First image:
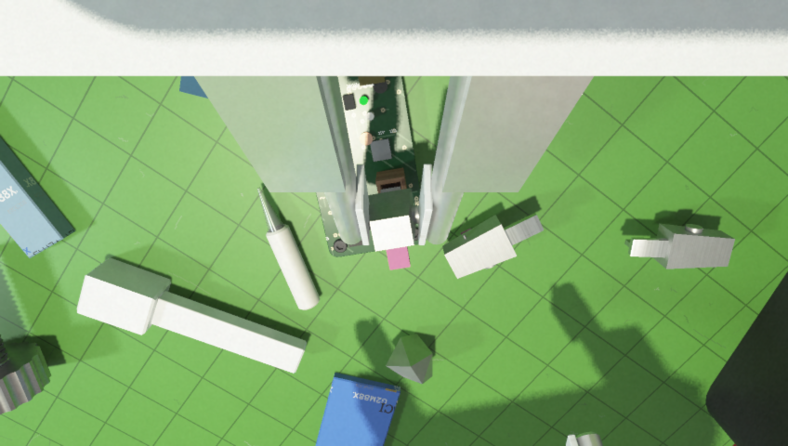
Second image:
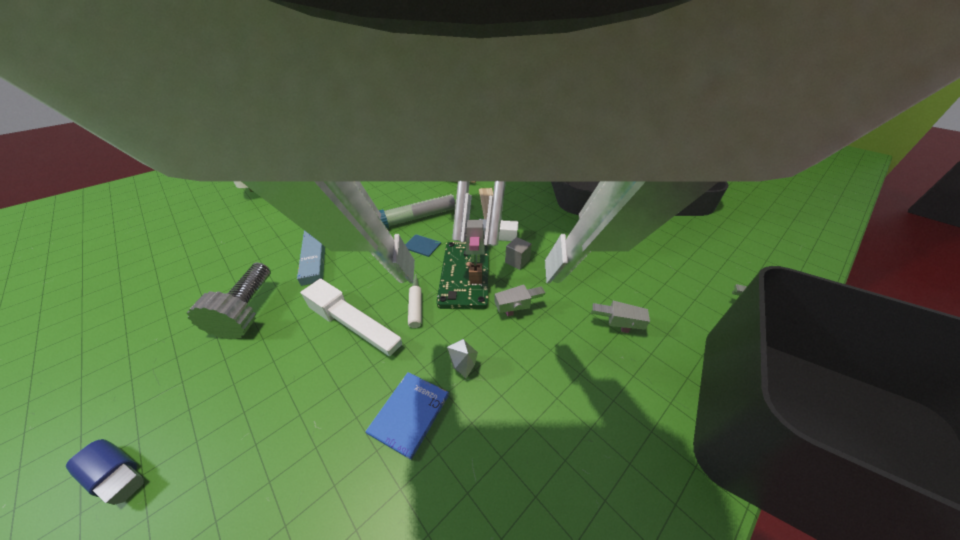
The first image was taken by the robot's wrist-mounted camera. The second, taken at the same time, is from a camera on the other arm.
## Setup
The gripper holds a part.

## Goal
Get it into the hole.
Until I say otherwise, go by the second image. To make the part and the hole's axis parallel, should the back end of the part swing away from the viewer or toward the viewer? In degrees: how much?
0°
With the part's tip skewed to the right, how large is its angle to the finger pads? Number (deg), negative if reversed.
0
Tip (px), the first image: (392, 197)
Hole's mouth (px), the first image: (392, 192)
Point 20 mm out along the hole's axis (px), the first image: (392, 208)
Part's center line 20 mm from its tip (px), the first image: (392, 213)
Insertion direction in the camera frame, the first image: [0.00, -0.33, 0.94]
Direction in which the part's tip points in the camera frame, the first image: [0.00, -0.33, 0.95]
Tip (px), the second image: (475, 262)
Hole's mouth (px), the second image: (475, 267)
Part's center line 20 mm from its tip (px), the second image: (475, 244)
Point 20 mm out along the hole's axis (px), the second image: (475, 249)
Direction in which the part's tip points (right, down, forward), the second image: [0.00, 0.73, 0.68]
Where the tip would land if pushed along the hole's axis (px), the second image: (475, 267)
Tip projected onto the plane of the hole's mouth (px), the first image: (392, 192)
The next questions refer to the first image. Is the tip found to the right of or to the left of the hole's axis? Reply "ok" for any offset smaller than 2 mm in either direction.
ok
